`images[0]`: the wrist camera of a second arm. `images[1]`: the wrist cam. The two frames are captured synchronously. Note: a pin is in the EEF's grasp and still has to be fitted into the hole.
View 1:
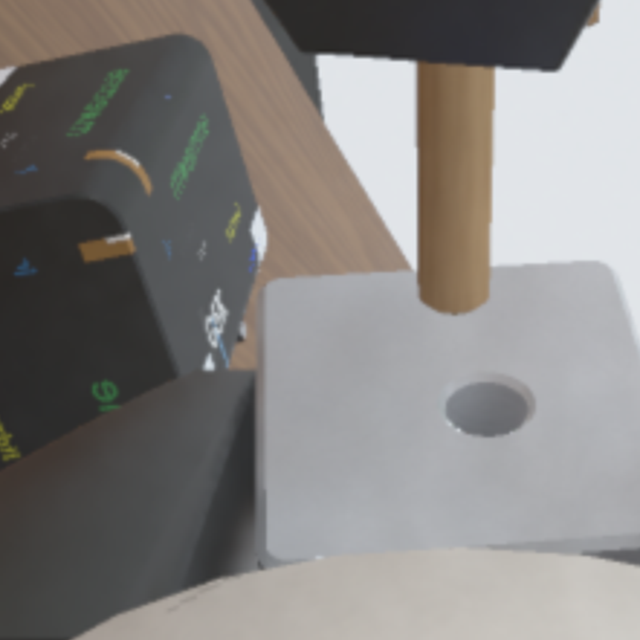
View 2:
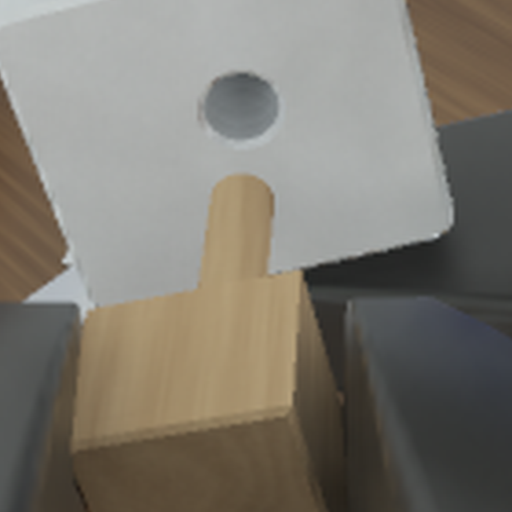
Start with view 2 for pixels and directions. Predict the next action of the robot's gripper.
Tilt the pin's back end 5° right, pivoting on its tip. Shift the pin 2.9 mm toward the camera. Then guide it straight in.
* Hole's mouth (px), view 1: (486, 403)
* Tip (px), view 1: (453, 300)
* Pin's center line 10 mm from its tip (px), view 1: (454, 186)
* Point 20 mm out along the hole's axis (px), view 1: (492, 200)
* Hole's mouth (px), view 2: (241, 110)
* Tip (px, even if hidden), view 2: (242, 196)
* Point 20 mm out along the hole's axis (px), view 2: (246, 228)
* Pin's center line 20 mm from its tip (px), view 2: (227, 332)
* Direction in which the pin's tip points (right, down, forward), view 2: [0.07, -0.61, 0.79]
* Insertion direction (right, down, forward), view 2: [-0.01, -0.61, 0.80]
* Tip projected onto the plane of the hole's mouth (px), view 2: (240, 138)
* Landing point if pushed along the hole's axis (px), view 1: (453, 399)
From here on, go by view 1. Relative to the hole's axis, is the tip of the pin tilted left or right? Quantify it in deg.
0°
